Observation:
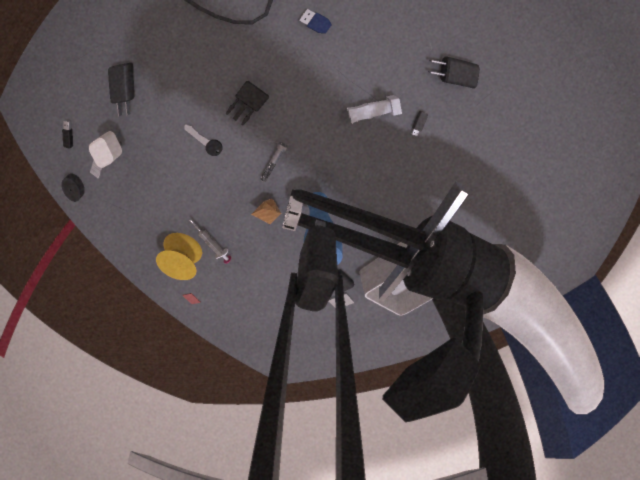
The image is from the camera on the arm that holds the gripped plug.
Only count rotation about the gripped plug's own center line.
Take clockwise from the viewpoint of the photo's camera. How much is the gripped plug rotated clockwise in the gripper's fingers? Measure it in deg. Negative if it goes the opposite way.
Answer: +15.8
